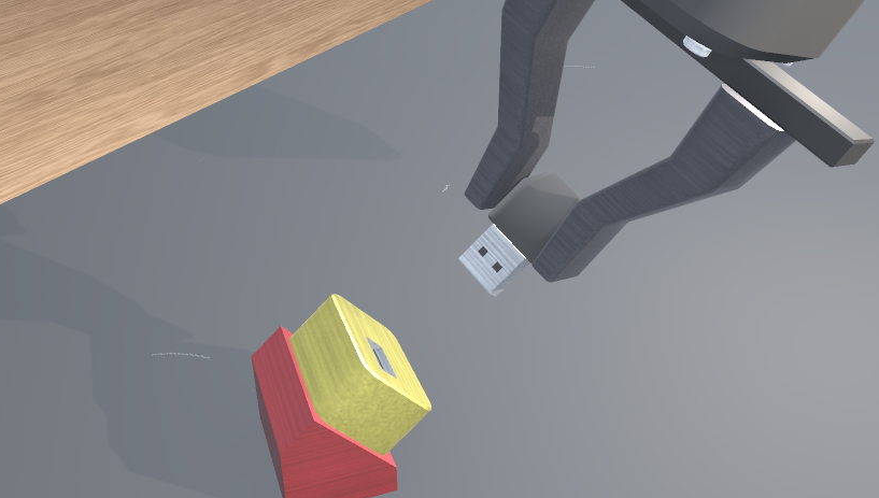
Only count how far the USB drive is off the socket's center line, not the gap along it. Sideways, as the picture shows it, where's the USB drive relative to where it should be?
Too far right

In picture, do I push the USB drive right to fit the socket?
No

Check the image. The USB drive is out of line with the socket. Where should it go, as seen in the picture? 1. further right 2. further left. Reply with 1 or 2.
2
